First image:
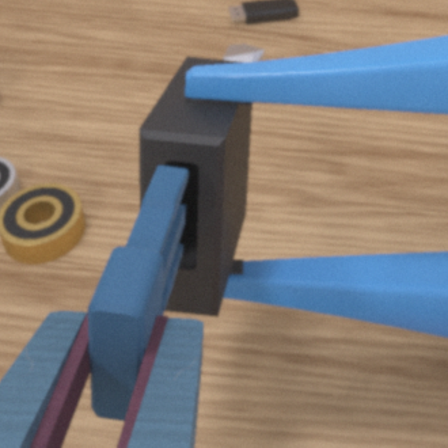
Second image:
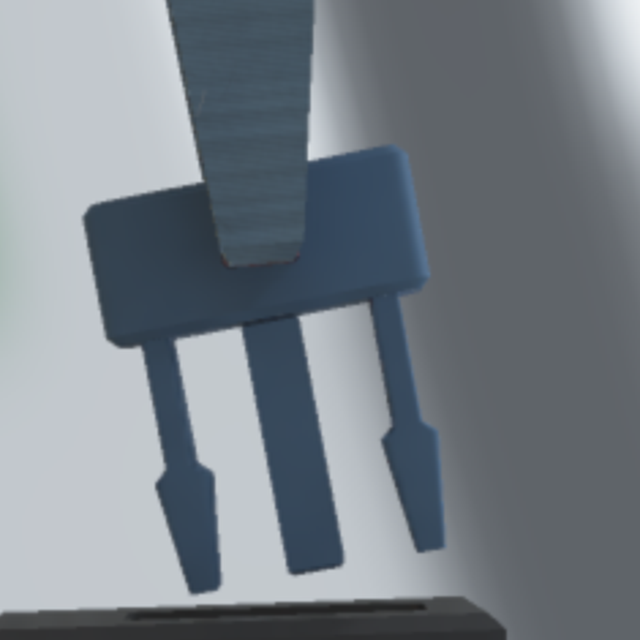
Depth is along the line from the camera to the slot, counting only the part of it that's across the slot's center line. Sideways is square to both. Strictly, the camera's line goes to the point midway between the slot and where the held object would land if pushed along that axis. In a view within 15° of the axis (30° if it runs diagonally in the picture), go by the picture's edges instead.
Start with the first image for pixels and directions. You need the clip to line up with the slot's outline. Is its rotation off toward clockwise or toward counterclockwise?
It's off toward clockwise.
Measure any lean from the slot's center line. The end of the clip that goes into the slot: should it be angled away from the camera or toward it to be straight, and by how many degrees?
Away from the camera, 8°
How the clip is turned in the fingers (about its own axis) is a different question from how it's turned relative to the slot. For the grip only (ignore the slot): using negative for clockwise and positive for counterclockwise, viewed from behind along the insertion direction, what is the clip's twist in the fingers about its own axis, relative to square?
-4°
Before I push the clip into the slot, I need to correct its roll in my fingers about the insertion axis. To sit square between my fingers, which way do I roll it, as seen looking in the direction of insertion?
Counterclockwise
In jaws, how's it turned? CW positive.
+4°
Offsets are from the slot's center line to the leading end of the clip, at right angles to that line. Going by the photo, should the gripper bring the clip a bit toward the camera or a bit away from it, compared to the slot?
A bit away from the camera, 3.8 mm.
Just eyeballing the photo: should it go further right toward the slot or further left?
It should go further right.
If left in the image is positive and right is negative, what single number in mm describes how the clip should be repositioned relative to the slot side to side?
-2.8 mm
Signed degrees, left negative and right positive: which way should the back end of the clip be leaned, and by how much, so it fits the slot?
-4°
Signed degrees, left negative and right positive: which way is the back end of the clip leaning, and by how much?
+4°
